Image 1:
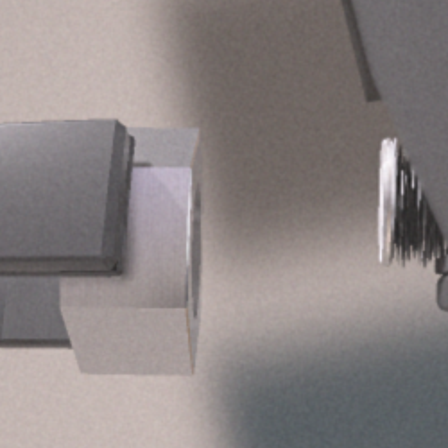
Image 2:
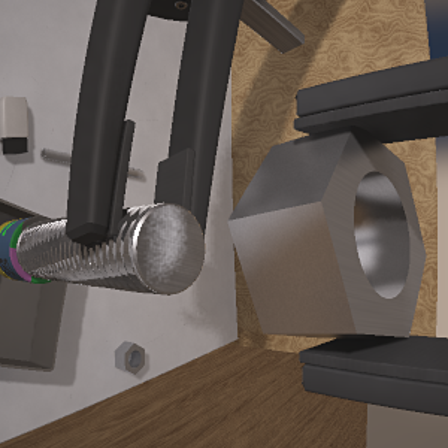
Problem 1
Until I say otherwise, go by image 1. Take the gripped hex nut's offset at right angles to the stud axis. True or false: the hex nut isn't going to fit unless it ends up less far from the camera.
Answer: False
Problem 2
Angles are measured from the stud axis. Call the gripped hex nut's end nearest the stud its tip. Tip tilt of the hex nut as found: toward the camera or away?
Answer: As found, the tip is tilted 6° away from the camera.
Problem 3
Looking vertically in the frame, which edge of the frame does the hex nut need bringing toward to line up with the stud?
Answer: The top edge
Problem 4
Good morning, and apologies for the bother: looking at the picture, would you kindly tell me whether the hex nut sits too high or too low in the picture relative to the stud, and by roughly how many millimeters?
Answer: Too low, by 7.2 mm
